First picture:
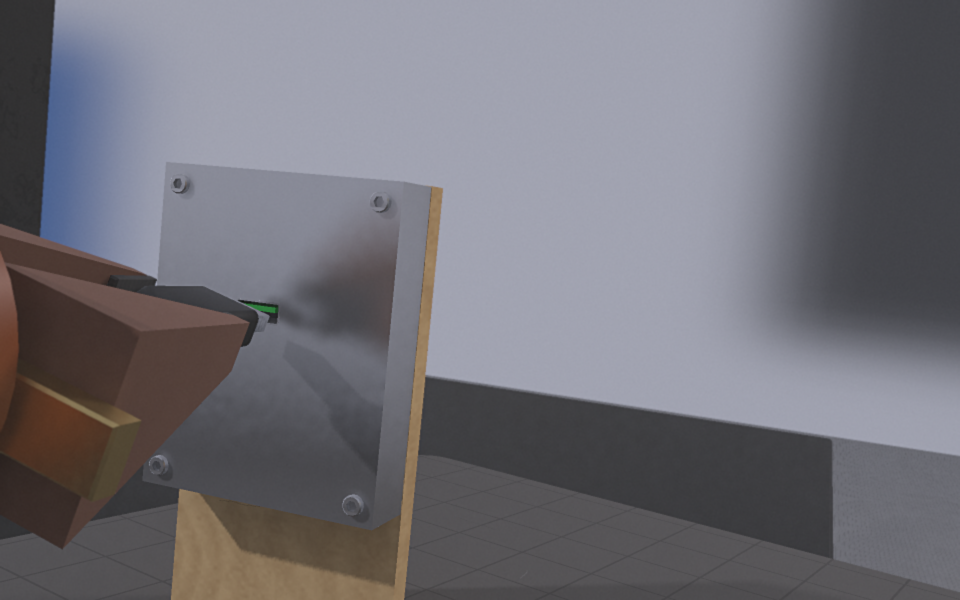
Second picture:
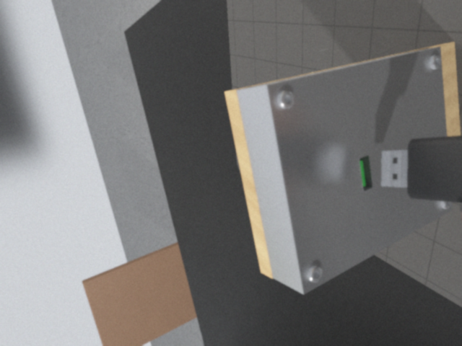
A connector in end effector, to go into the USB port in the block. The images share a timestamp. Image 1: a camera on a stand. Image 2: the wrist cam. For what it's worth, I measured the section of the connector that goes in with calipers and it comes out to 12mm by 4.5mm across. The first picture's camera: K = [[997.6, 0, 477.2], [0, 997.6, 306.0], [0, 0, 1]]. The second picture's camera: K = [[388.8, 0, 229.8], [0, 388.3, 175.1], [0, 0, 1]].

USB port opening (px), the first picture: [257, 311]
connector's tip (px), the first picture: [247, 314]
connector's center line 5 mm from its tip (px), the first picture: [237, 315]
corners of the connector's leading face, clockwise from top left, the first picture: [230, 297], [270, 315], [264, 332], [224, 313]
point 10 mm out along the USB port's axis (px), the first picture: [235, 313]
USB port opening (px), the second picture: [366, 173]
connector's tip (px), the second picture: [385, 168]
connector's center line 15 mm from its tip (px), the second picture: [425, 168]
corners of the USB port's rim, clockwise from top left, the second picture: [359, 158], [368, 154], [372, 187], [363, 191]
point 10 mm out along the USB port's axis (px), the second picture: [389, 176]
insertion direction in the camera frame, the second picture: [-0.51, -0.10, 0.86]
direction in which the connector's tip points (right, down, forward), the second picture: [-0.46, -0.02, 0.89]
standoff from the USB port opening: 8.6 mm
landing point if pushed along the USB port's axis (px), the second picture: [365, 166]
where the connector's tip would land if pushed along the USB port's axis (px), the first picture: [265, 313]

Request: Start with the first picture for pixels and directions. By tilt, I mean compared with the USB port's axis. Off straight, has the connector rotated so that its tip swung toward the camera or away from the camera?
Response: Away from the camera

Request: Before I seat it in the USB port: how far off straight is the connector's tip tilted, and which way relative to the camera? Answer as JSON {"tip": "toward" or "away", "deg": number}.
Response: {"tip": "away", "deg": 5}

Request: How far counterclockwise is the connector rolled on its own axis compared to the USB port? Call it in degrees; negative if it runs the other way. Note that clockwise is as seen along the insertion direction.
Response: -16

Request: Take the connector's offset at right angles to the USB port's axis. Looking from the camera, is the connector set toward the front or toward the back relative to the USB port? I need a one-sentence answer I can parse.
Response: It is set toward the front.

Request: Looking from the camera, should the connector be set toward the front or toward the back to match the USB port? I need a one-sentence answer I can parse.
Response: It should be set toward the back.
